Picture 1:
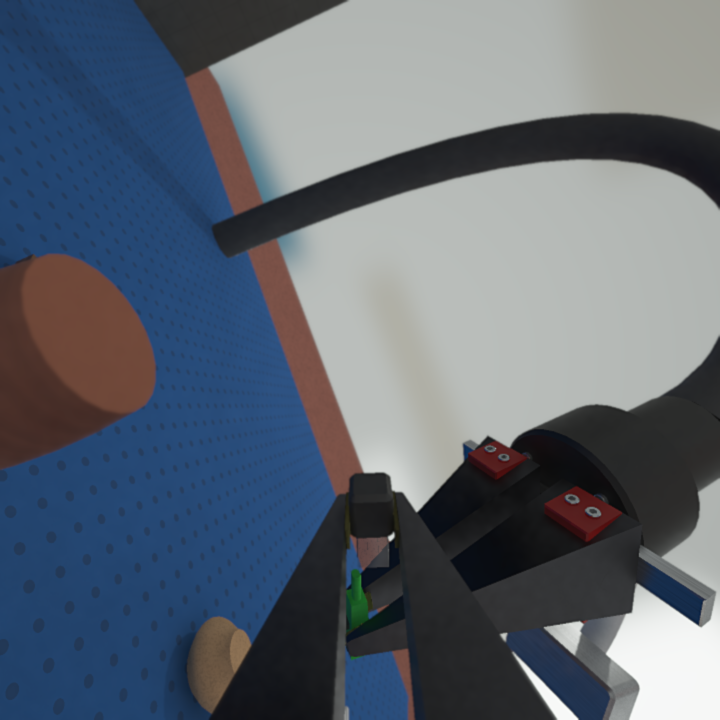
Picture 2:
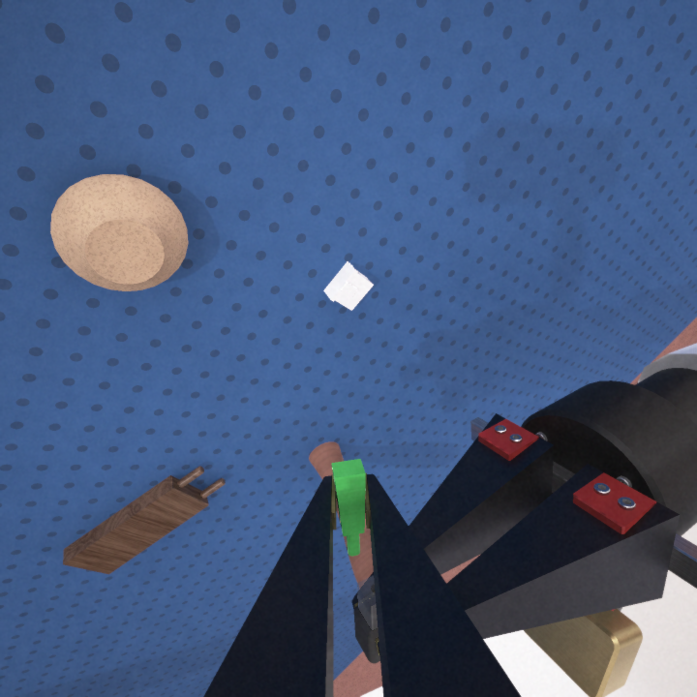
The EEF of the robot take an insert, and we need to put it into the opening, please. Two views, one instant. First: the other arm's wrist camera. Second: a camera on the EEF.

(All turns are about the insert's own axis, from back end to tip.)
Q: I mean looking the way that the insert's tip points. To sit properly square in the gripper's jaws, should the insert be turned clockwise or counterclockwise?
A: Clockwise
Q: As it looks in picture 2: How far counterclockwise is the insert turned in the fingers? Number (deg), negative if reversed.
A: +8
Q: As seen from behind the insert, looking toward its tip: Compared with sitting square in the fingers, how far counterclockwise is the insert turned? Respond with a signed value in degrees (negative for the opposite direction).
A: +8
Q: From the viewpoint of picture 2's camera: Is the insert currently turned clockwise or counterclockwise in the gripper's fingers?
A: Counterclockwise
